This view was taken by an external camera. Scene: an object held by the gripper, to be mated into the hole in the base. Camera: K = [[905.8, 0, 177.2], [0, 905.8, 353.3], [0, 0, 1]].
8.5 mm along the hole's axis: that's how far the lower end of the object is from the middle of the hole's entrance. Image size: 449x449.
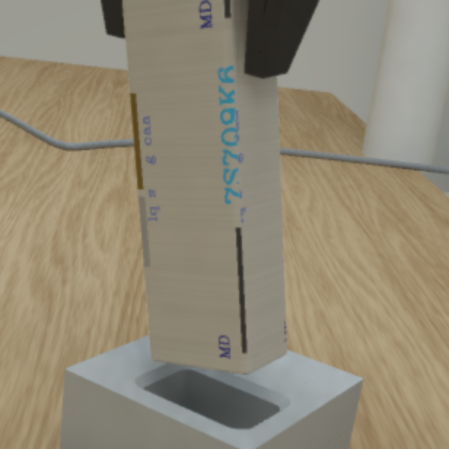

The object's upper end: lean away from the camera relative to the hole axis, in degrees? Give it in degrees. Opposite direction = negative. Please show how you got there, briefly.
If it were straight, the object would be seen about 66° from end-on
It's seen about 73° from end-on
Its upper end leans 73 - 66 = 7° farther from the camera, so its tip points closer to the camera
Answer: 7
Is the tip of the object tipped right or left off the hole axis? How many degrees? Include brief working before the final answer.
Tip at [218, 356]
50 mm back along its center line: [205, 125]
If it were straight, that would be at [250, 130]
The difference has a component of 46.0 px left
At about 4.92 px/mm, that's 46.0 / 4.92 = 9.3 mm
Its upper end leans asin(9.3 / 50) = 11° that way, so its tip points right
Answer: Right, 11°
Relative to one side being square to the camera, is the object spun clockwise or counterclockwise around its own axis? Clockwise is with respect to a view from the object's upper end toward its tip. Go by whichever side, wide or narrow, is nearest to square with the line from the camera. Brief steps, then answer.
Across its tip, its midline runs from [171, 350] to [270, 364]
Square to the camera, that would run from [158, 360] to [278, 353]
So it's rolled about 35° clockwise
Answer: Clockwise
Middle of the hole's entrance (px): [212, 391]
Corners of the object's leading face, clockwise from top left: [147, 360], [193, 340], [290, 353], [247, 376]
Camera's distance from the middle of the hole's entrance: 20.5 cm
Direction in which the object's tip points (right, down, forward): [0.07, 0.96, 0.28]
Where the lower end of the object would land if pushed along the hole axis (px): [213, 390]
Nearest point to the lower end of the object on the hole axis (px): [217, 357]
